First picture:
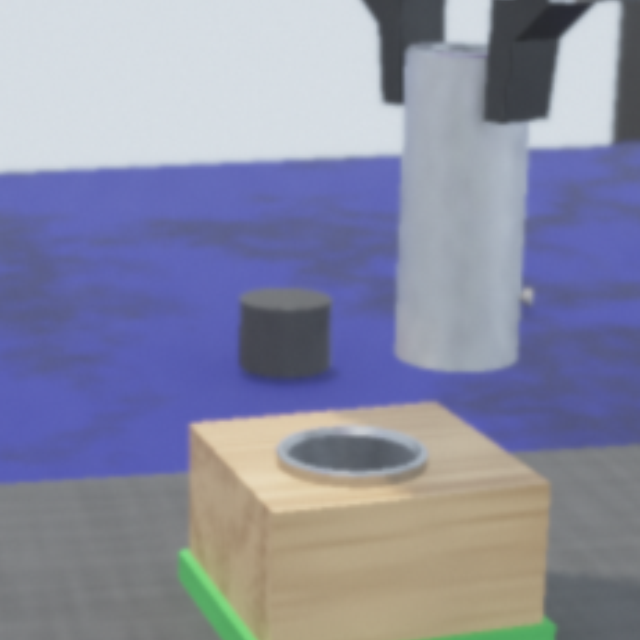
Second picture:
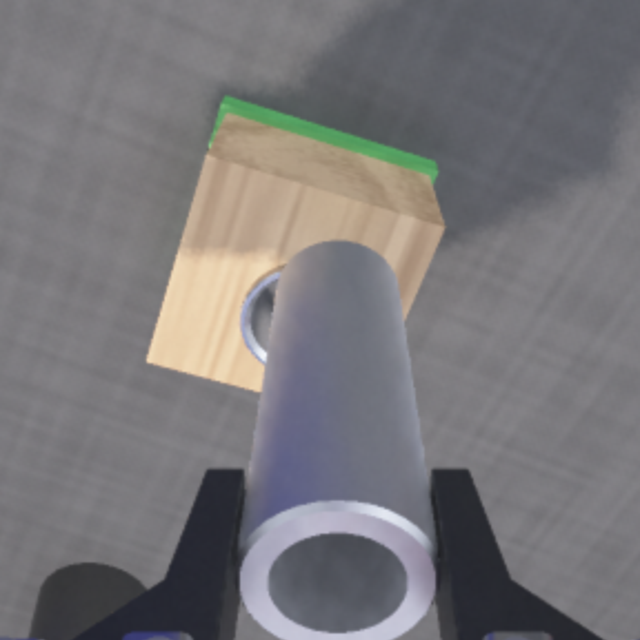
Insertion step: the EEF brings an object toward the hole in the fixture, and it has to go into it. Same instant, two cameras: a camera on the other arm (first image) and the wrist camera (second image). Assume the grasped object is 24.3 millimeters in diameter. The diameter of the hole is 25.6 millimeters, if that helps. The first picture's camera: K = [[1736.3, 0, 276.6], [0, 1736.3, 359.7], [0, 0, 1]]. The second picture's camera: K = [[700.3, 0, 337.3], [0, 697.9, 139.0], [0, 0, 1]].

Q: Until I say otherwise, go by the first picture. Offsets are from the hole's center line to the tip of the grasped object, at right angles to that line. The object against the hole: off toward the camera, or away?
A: away
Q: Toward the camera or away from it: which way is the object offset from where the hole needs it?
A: Away
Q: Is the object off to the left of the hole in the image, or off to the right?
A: It's off to the right.
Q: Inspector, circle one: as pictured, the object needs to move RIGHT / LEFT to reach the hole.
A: Left
